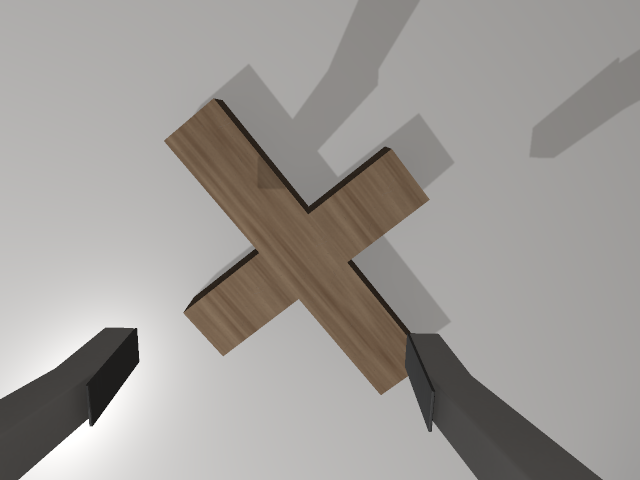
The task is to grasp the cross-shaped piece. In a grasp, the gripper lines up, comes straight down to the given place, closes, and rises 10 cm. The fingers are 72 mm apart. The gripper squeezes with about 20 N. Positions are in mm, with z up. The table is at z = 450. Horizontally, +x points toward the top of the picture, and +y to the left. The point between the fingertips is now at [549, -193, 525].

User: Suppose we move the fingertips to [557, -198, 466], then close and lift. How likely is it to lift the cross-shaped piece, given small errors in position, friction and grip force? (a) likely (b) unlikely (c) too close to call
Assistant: c

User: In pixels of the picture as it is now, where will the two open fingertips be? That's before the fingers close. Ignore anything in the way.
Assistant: [204, 258] and [393, 262]

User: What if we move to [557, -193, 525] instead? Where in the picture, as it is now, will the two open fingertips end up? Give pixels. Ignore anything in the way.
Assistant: [136, 317] and [407, 322]

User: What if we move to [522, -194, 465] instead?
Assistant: [200, 343] and [380, 346]

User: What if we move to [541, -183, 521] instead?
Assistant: [112, 365] and [368, 370]

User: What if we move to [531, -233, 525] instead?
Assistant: [288, 405] and [545, 409]

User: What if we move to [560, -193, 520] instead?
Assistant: [142, 301] and [403, 307]

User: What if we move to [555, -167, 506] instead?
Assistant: [72, 299] and [310, 304]

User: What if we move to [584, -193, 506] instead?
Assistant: [151, 205] and [398, 210]
